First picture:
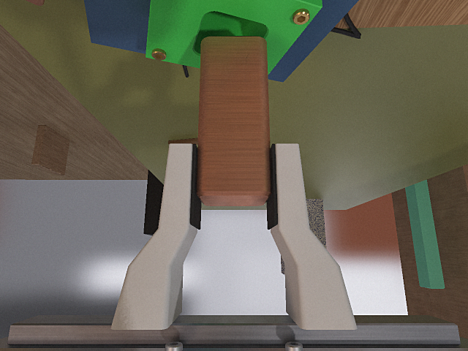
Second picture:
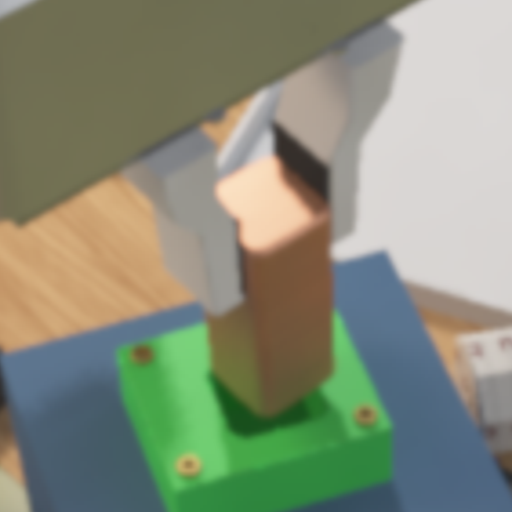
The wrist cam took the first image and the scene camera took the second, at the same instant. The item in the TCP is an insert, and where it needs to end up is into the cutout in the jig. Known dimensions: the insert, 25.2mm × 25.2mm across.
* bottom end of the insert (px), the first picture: (233, 55)
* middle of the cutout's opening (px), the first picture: (229, 41)
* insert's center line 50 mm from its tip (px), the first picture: (233, 173)
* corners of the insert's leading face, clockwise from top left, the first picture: (203, 36), (264, 35), (259, 71), (208, 71)
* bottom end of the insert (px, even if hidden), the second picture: (272, 370)
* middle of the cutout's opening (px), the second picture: (266, 390)
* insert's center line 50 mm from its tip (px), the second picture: (265, 233)
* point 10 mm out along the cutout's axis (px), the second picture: (265, 365)
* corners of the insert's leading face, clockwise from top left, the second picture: (210, 366), (279, 323), (335, 374), (265, 419)
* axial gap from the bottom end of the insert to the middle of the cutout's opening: 7 mm
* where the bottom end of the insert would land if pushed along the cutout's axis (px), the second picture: (273, 387)
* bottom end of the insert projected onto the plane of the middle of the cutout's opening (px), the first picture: (233, 41)
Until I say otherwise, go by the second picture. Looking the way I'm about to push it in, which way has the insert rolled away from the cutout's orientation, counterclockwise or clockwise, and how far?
Counterclockwise, 19°.
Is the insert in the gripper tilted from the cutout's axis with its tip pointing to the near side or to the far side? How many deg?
0 degrees
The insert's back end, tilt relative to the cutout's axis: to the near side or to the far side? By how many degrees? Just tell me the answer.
0 degrees
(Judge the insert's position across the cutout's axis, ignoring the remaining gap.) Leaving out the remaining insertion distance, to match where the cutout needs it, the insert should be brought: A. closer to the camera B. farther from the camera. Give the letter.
A
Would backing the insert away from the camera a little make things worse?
Yes
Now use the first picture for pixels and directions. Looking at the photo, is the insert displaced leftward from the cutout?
No
